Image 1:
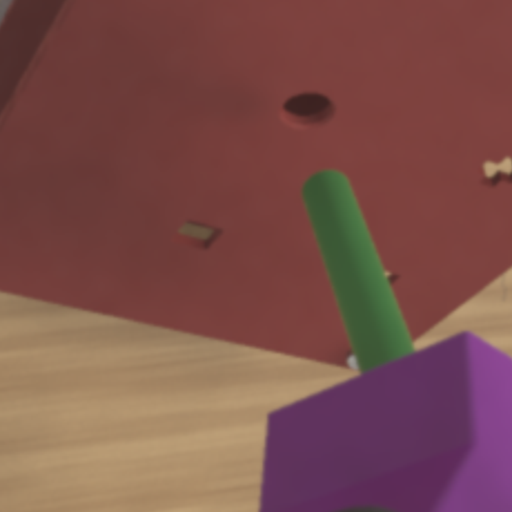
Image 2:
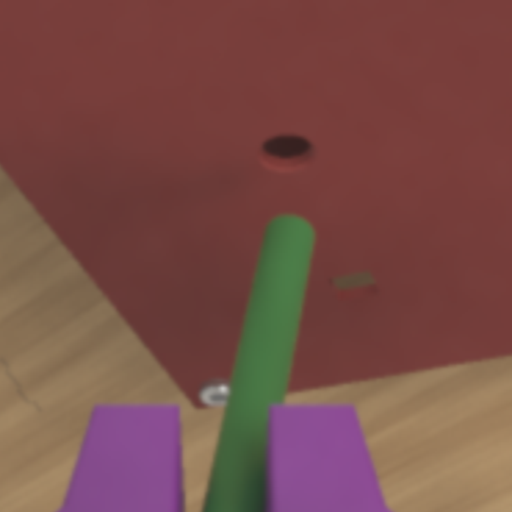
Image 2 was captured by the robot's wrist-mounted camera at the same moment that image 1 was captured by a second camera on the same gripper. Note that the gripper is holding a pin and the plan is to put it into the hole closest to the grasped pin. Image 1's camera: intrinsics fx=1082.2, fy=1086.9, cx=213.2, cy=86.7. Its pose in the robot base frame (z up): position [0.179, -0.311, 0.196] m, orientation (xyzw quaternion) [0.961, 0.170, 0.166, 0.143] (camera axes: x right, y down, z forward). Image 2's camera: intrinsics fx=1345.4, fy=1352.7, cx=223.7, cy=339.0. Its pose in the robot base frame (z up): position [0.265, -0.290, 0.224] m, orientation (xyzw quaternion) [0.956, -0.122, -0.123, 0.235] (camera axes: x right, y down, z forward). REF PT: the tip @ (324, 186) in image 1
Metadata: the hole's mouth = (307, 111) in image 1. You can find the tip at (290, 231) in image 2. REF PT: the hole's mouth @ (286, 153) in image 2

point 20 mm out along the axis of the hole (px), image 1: (325, 266)
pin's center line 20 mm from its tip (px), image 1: (372, 319)
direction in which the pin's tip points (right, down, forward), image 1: [-0.13, -0.51, 0.85]
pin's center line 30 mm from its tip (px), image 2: (246, 447)
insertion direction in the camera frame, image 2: [0.00, -0.86, 0.51]
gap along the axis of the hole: 10.8 mm
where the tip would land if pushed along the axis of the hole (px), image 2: (287, 148)
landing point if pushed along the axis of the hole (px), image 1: (314, 107)

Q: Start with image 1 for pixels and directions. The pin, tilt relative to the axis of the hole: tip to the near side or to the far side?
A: far side

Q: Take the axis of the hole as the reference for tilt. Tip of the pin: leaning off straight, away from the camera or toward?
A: Away

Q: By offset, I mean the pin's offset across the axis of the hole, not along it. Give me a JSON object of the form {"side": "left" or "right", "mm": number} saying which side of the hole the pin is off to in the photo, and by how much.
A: {"side": "right", "mm": 0.8}

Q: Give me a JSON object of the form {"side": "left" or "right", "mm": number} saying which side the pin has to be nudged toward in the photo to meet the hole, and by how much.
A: {"side": "left", "mm": 0.8}

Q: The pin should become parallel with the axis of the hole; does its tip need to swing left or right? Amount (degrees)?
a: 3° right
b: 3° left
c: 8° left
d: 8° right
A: d
